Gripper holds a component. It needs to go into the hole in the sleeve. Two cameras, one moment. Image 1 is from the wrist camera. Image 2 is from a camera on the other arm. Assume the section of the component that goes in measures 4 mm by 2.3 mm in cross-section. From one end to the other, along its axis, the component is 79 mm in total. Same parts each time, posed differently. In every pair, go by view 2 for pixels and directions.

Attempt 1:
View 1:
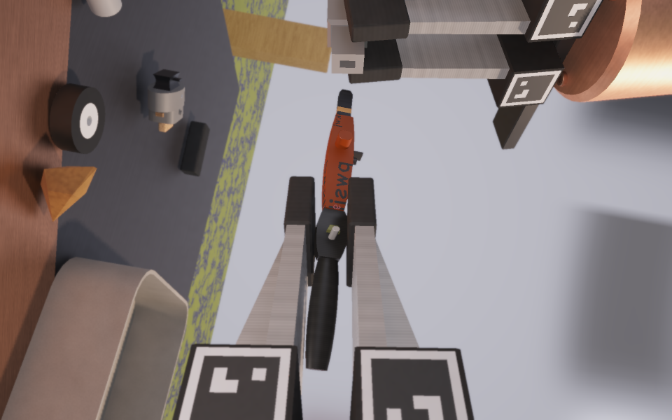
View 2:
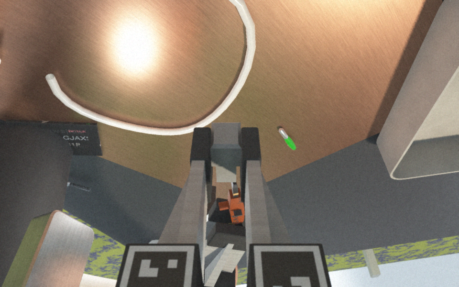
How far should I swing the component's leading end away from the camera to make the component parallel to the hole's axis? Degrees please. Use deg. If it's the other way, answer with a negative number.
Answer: 4
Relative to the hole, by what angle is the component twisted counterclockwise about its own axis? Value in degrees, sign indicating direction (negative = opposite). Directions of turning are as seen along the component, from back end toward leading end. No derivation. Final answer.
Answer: -11
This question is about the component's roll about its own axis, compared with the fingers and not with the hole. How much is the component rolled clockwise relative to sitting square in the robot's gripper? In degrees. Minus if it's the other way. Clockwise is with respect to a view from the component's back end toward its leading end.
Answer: 10
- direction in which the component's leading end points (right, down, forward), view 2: [-0.05, -0.59, -0.81]

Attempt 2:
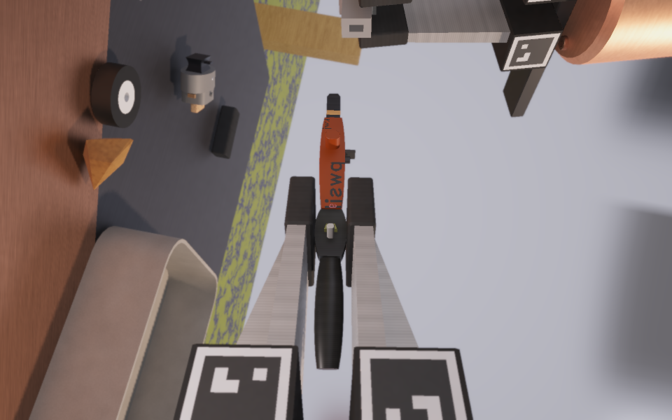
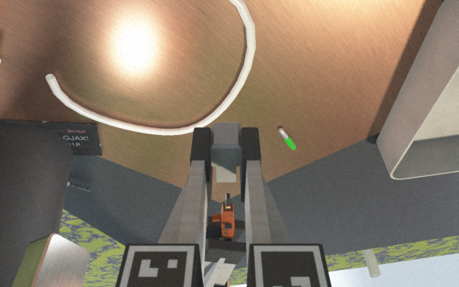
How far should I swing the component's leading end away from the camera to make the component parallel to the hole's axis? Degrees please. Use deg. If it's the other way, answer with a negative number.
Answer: -2
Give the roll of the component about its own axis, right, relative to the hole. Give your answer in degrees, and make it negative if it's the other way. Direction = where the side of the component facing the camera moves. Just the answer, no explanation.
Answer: 3
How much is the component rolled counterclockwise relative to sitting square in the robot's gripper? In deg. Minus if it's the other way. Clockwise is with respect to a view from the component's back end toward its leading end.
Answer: 0
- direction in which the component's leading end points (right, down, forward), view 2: [0.01, -0.68, -0.73]

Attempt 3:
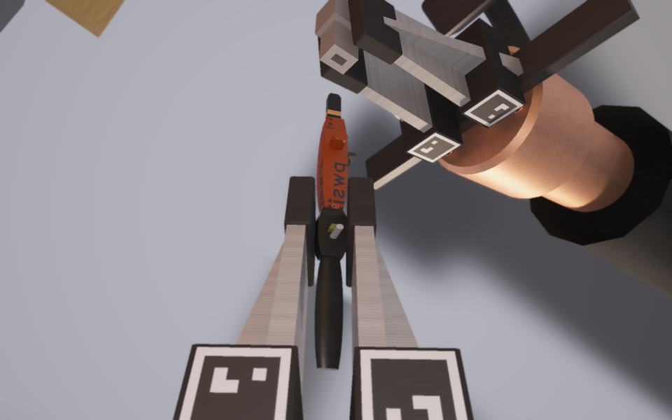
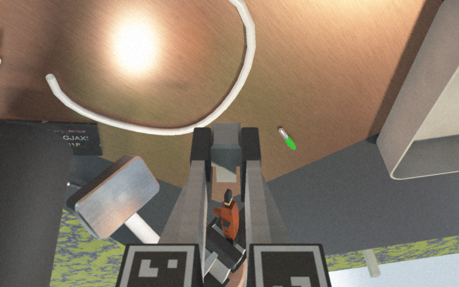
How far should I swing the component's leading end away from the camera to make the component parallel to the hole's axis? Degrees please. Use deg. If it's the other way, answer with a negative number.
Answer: -3
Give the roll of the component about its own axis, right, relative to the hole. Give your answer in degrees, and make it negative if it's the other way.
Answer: -21
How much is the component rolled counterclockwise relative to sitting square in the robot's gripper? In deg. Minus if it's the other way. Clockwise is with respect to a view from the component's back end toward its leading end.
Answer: -16
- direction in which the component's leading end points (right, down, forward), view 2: [-0.05, -0.69, -0.72]
